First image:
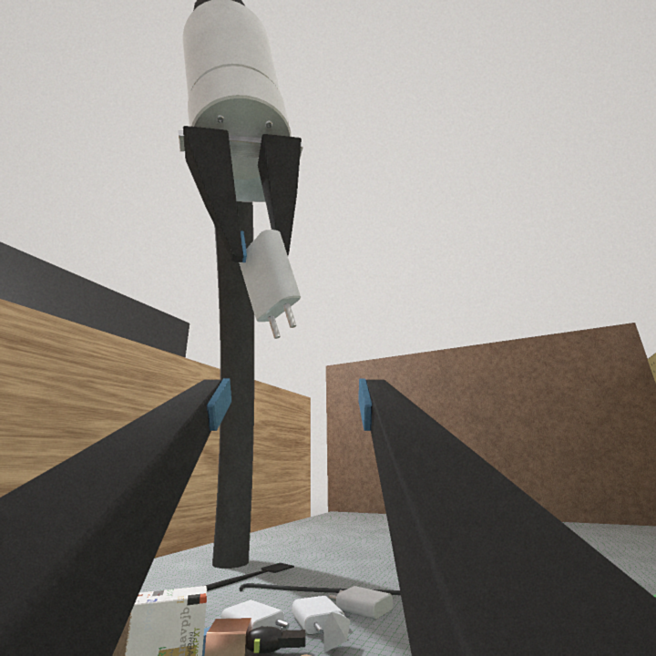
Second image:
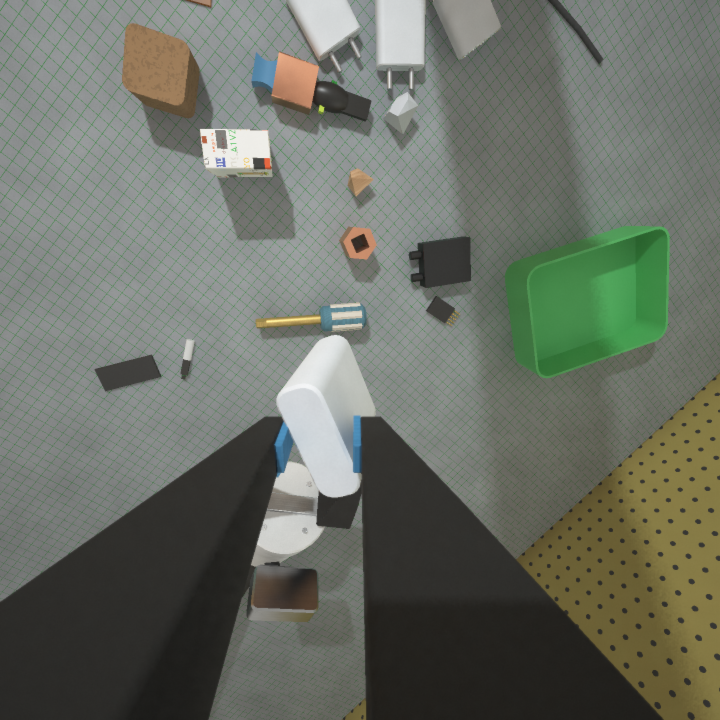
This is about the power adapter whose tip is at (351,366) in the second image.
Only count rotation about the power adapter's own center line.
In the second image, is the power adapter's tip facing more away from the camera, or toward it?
away
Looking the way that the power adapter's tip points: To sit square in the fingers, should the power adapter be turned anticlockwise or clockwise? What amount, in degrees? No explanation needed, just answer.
clockwise, 21°
